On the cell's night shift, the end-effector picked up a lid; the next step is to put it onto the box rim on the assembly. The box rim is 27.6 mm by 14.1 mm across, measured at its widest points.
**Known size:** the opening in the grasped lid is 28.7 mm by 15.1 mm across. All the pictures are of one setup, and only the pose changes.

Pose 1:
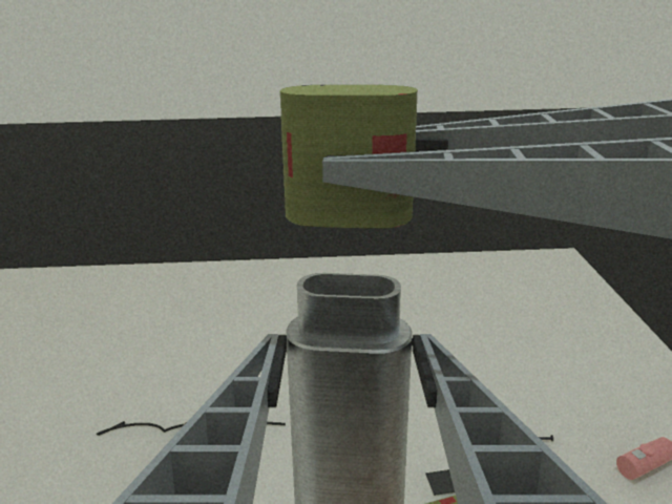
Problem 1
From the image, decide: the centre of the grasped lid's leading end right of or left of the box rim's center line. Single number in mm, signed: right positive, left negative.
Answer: 0.0
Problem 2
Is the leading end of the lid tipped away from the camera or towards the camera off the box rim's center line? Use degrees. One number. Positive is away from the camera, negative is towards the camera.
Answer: 0
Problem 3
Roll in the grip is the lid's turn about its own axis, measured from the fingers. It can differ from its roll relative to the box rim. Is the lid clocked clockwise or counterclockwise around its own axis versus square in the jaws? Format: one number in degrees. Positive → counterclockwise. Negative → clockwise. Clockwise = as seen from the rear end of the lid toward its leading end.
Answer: 0
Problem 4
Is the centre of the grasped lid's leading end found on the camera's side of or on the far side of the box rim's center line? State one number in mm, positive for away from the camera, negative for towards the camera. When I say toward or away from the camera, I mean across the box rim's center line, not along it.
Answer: 0.0
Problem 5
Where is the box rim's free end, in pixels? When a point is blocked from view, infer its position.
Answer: [348, 284]
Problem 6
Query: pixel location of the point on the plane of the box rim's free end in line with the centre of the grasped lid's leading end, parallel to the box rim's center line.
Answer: [348, 284]
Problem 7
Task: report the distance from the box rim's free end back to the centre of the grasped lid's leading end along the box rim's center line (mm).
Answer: 19.5 mm

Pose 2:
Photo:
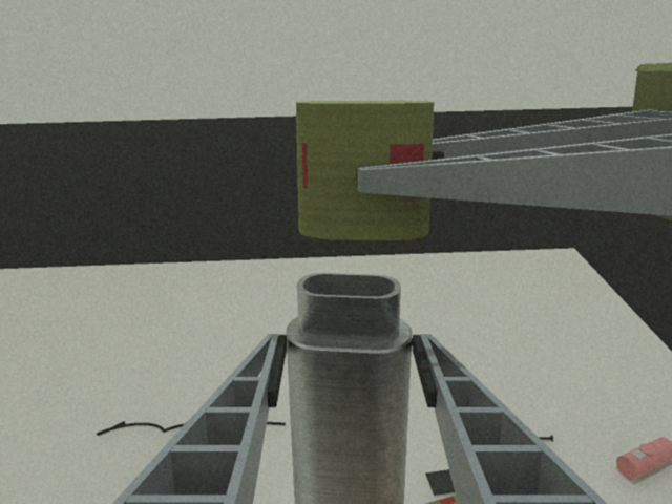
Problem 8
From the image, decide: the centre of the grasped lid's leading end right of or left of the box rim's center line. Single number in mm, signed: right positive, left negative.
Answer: 3.7
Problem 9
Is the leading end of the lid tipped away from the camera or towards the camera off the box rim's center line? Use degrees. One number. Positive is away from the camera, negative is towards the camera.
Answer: -7
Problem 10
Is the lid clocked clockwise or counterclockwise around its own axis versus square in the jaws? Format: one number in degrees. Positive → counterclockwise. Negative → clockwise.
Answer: -17
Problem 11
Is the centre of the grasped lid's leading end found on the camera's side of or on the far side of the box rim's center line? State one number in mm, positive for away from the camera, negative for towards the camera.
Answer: -4.6
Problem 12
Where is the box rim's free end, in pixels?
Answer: [348, 284]
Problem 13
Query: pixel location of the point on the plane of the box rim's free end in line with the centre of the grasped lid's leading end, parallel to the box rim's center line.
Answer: [362, 293]
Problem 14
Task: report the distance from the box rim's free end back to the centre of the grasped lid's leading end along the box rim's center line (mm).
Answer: 17.0 mm

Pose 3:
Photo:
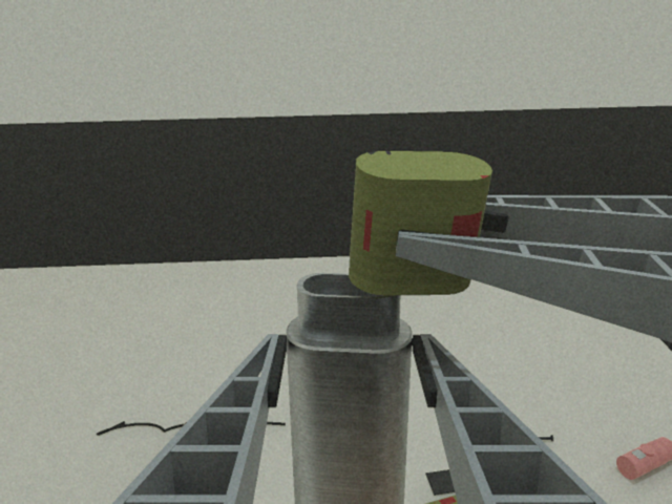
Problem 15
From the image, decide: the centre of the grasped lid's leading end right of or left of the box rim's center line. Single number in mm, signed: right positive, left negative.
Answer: 15.7
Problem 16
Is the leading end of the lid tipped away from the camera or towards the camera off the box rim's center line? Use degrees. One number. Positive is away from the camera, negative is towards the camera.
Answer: 6
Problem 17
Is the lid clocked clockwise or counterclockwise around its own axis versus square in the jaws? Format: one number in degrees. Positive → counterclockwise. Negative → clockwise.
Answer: 12
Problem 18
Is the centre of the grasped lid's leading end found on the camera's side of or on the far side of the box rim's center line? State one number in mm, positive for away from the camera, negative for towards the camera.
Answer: -0.6
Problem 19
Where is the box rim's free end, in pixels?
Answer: [348, 284]
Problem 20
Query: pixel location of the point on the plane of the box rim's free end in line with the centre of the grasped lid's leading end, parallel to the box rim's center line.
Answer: [408, 287]
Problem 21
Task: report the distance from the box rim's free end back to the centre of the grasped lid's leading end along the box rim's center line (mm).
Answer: 3.2 mm

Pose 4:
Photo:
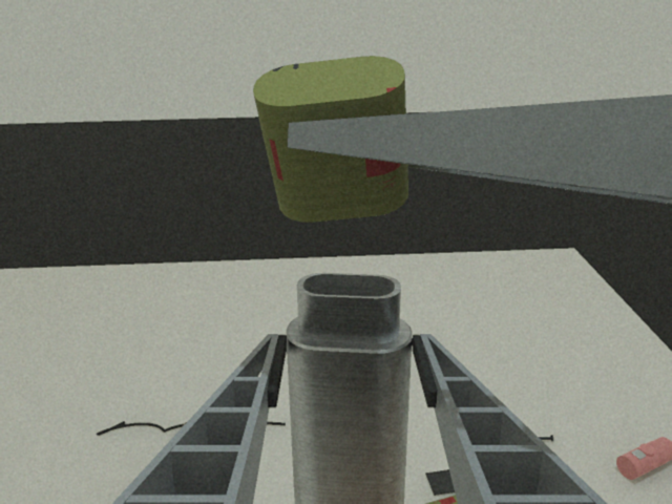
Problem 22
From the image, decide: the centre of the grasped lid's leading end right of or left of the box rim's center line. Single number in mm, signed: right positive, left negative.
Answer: -1.3
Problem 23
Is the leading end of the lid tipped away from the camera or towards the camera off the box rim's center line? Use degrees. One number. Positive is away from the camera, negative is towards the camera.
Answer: 21
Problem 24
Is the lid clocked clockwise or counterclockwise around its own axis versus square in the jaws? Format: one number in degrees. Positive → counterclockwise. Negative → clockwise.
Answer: 17
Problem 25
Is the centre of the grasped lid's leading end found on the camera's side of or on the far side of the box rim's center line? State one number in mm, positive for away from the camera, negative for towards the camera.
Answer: -2.1
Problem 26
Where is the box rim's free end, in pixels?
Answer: [348, 284]
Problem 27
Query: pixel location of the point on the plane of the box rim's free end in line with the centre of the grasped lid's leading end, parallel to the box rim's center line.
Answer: [343, 288]
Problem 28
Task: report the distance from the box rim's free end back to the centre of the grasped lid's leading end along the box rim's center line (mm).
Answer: 25.3 mm

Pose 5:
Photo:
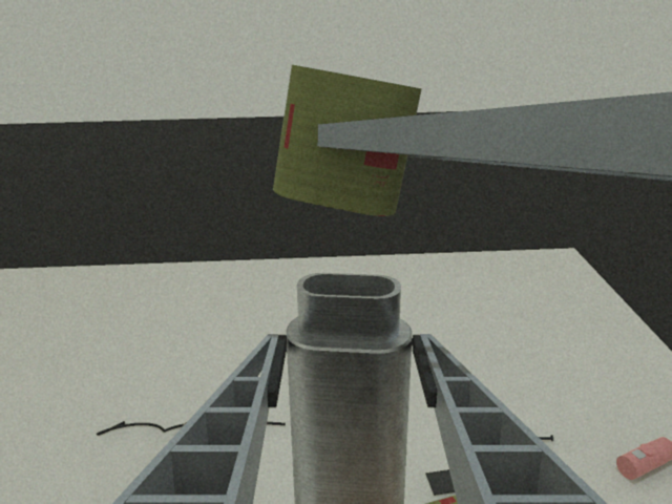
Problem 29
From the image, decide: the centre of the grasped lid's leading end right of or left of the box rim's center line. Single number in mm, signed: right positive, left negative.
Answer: -3.6
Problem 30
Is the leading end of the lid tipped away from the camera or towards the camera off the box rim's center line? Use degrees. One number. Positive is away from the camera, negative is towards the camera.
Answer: -6
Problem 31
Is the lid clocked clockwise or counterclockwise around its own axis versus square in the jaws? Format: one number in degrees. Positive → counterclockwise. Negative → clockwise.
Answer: 2
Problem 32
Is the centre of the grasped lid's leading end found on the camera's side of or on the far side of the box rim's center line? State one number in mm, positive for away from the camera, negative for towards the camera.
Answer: 3.3
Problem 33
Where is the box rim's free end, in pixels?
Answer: [348, 284]
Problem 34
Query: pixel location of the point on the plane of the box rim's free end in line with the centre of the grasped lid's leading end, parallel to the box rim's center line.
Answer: [335, 279]
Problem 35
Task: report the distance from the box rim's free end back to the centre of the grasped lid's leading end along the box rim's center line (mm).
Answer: 22.3 mm

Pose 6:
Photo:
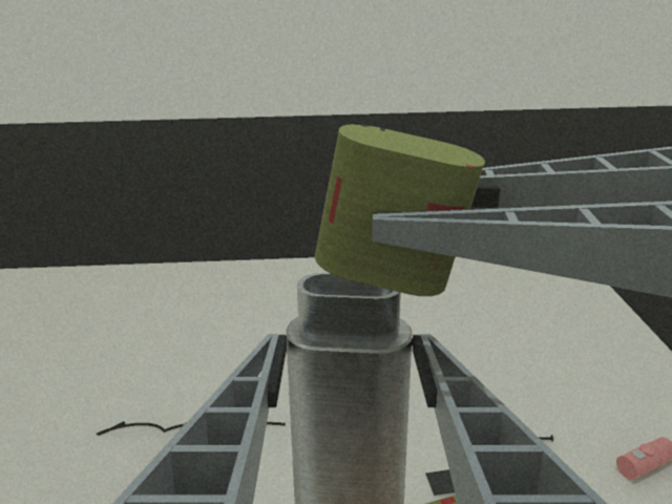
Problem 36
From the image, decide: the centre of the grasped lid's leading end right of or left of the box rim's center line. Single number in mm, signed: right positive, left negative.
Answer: 7.8
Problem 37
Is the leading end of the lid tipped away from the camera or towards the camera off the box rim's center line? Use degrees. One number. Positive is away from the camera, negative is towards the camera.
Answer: 2
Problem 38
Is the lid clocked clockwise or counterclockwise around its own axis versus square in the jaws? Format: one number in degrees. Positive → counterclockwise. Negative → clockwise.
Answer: -3
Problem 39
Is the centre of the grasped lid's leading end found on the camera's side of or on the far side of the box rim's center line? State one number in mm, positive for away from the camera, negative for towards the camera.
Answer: -12.9
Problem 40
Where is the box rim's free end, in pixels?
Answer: [348, 284]
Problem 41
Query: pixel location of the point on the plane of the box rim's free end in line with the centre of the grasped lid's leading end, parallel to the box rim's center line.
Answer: [379, 308]
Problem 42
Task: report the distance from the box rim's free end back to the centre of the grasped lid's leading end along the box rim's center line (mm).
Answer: 10.4 mm

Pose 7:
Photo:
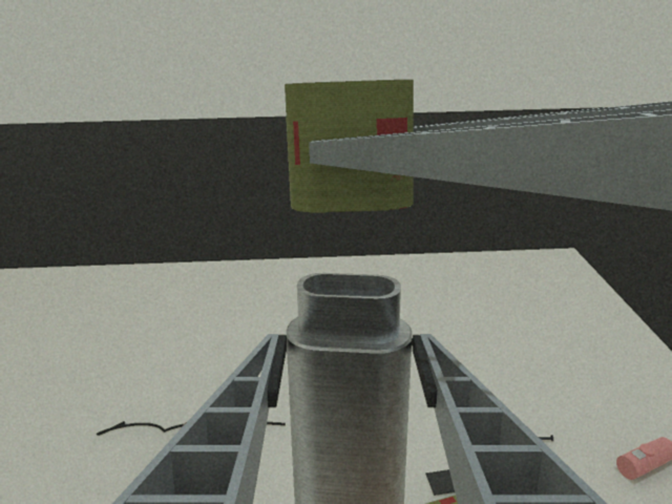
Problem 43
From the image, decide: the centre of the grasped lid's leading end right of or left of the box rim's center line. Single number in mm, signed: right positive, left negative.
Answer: 0.8
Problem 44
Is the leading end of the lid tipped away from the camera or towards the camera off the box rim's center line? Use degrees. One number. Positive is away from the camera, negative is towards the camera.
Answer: -8
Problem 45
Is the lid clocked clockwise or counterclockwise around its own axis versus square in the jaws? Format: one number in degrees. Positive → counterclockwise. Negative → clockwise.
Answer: 20
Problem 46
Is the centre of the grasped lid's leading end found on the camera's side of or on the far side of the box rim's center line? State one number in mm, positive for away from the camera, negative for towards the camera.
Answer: 5.8
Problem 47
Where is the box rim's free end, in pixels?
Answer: [348, 284]
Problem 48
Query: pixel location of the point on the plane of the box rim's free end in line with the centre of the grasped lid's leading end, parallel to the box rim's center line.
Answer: [351, 275]
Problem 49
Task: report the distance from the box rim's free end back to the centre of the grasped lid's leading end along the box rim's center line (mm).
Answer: 20.3 mm

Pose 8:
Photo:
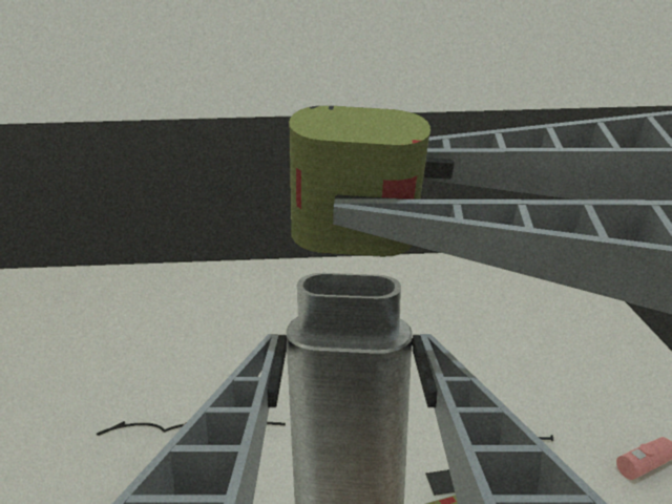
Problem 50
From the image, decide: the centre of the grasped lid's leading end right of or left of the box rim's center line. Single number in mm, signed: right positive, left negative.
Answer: 1.0
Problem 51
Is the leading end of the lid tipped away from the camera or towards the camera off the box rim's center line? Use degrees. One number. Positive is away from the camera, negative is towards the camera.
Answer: 15
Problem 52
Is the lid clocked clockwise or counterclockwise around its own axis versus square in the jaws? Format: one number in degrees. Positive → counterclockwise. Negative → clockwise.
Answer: 0
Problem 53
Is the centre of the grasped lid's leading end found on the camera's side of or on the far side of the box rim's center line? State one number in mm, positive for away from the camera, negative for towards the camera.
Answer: 1.7
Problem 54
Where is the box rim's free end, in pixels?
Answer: [348, 284]
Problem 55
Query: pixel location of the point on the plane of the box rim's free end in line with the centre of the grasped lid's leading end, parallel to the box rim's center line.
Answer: [352, 282]
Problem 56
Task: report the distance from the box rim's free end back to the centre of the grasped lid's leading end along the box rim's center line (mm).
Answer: 13.8 mm
